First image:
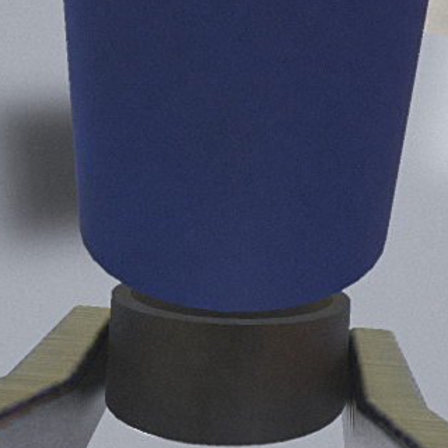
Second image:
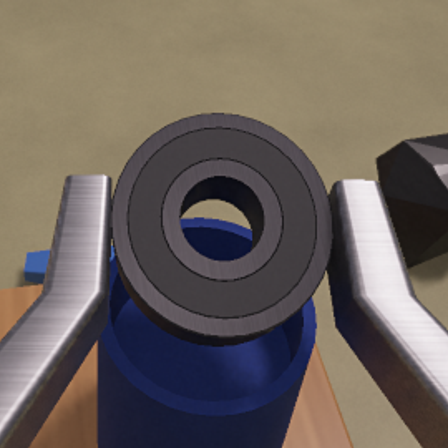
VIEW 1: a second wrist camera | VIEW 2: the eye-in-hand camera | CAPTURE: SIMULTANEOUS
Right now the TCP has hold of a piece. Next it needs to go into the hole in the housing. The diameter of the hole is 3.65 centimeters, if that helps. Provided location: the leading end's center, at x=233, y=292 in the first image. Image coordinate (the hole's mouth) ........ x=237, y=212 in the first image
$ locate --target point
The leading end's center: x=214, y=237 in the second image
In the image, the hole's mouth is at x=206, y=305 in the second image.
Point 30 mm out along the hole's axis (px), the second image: x=222, y=199
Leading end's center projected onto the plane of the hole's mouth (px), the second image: x=206, y=291

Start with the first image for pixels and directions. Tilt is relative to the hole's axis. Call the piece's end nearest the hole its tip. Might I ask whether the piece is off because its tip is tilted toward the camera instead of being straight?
No

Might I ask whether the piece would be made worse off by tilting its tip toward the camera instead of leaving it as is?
No

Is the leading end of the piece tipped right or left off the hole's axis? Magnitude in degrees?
0°

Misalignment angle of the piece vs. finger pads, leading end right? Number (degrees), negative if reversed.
-1
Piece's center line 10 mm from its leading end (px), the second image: x=219, y=225
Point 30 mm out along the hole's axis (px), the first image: x=228, y=374
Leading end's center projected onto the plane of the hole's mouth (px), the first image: x=238, y=201
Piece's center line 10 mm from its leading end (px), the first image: x=229, y=358
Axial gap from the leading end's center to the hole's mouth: 16.2 mm

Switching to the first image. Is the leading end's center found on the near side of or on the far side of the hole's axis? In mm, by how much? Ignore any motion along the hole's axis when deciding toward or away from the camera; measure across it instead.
Far side, 3.0 mm

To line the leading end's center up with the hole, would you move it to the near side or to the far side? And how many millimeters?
Near side, 3.0 mm
